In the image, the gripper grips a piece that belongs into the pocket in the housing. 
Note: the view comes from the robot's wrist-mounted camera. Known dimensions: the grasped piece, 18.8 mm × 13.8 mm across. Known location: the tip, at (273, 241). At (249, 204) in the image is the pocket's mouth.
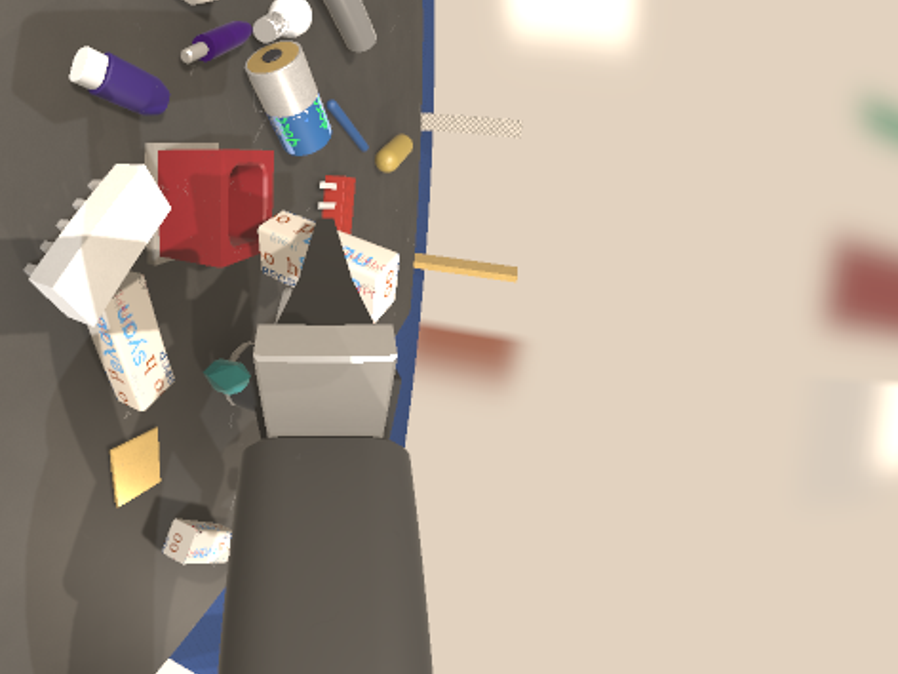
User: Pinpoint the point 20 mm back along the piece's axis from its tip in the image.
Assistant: (322, 262)
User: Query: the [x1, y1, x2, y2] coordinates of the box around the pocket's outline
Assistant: [230, 164, 266, 249]
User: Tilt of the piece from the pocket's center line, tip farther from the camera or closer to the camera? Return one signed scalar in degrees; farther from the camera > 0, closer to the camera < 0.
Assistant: +7
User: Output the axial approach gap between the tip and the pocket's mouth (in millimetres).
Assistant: 9.3
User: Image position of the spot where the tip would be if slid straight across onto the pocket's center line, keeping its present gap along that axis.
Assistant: (272, 206)
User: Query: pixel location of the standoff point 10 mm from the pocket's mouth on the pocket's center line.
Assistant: (274, 207)
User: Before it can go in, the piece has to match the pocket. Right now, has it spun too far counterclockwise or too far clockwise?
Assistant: counterclockwise
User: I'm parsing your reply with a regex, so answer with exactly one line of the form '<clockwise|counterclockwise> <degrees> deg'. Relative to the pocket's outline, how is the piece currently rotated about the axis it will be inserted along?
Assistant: counterclockwise 21 deg
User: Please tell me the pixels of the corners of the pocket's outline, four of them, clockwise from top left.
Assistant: (230, 166), (266, 164), (264, 238), (230, 249)
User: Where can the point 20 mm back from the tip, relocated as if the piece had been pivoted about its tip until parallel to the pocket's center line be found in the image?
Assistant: (328, 249)
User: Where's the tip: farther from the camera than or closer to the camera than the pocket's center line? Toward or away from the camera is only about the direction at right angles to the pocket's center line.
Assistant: Farther
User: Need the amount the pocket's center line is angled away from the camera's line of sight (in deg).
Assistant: 57
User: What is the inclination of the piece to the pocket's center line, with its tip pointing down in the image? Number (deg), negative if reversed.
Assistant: -12
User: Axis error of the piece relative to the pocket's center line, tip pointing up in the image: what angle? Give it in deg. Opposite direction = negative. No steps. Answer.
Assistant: +12
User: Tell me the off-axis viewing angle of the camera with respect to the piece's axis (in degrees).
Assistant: 55
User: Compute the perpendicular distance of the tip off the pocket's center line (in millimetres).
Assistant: 11.7
